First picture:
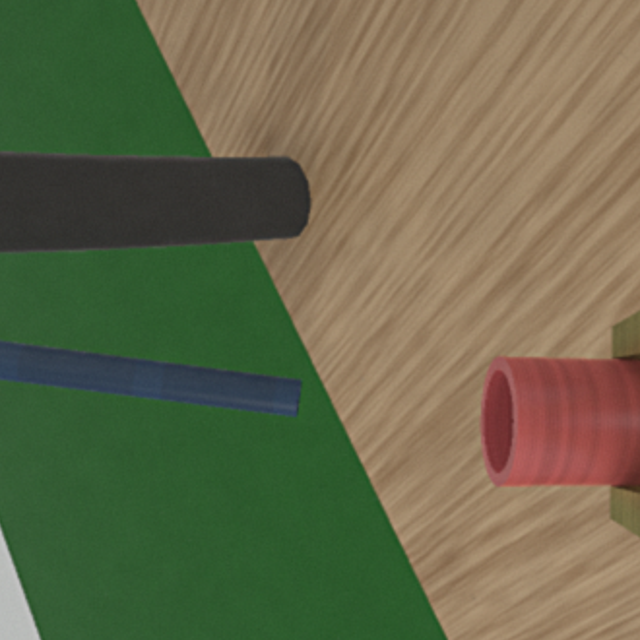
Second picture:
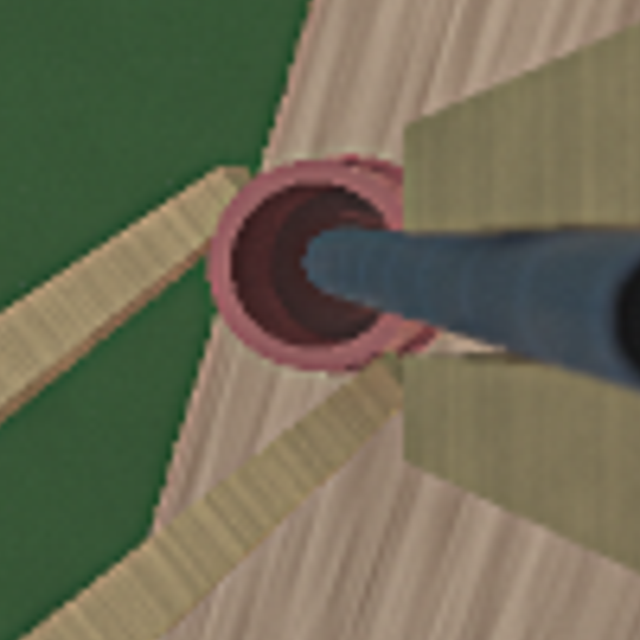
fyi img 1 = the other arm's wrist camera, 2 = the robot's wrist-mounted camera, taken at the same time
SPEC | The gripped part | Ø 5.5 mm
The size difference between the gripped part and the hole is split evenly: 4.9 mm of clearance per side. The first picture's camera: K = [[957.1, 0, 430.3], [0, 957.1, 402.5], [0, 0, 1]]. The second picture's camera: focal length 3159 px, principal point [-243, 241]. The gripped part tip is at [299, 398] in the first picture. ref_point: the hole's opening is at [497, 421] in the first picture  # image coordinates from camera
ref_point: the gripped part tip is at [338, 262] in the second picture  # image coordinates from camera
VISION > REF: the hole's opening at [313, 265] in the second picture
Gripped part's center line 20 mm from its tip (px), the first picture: [161, 380]
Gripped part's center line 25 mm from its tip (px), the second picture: [361, 265]
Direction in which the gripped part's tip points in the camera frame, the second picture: [0.11, 0.00, 0.99]
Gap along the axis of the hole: 29 mm
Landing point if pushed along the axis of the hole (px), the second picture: [371, 262]
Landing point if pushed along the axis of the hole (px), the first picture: [490, 400]
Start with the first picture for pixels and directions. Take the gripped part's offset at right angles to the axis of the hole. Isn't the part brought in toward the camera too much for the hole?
No
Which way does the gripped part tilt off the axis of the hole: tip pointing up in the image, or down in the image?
Down
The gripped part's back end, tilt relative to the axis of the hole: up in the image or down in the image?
Up
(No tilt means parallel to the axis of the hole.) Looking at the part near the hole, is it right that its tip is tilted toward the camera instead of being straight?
Yes
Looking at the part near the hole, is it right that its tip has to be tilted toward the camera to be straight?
No
